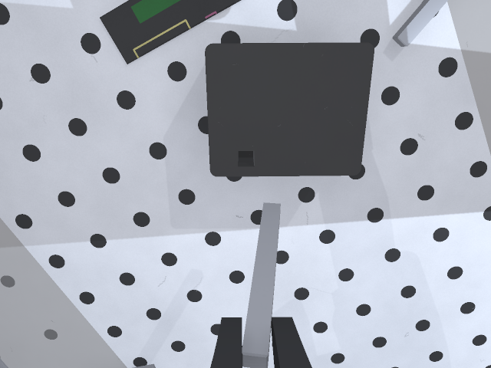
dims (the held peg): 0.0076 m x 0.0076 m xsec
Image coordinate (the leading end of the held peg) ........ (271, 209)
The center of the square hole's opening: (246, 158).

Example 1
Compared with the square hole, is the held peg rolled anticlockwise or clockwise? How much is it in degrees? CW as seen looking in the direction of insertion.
0.2 degrees clockwise
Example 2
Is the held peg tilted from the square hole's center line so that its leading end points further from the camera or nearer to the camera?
Nearer
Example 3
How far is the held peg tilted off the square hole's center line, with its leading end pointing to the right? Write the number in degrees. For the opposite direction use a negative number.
10.1
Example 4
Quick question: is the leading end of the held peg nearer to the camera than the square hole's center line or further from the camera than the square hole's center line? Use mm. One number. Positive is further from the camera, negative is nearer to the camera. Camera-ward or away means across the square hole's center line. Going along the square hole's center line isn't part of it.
19
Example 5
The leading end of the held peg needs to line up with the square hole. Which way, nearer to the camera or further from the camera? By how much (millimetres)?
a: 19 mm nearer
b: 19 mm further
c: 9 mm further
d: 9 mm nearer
a
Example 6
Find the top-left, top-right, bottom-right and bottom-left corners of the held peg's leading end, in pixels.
(264, 202), (279, 203), (279, 215), (264, 214)
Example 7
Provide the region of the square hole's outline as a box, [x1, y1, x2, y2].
[237, 150, 254, 166]
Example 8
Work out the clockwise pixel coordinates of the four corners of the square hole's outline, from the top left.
(237, 150), (254, 150), (254, 166), (237, 166)
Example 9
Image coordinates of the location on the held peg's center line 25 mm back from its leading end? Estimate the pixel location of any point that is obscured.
(267, 249)
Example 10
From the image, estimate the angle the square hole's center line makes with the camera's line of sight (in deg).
16.5
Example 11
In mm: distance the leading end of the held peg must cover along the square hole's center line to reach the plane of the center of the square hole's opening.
20 mm
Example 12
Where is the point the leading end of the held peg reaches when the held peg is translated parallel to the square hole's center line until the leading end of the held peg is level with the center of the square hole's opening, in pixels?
(268, 192)
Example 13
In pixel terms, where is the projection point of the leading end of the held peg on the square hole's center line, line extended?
(246, 171)
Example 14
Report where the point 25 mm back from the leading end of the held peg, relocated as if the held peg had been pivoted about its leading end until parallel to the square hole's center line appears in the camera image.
(277, 236)
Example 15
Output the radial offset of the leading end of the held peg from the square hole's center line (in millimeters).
21
